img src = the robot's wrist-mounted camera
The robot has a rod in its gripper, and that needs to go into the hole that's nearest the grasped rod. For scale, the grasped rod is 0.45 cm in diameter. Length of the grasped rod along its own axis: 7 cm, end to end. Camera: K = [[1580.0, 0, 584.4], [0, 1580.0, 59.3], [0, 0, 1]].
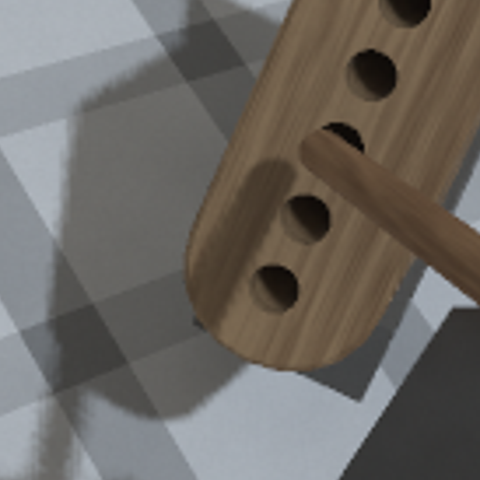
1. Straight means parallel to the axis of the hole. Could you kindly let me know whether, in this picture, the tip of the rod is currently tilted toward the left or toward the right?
The tip is tilted toward the left.

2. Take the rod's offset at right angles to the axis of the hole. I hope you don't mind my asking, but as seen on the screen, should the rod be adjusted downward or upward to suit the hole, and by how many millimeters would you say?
Downward, 1.4 mm

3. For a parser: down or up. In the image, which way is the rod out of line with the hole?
up
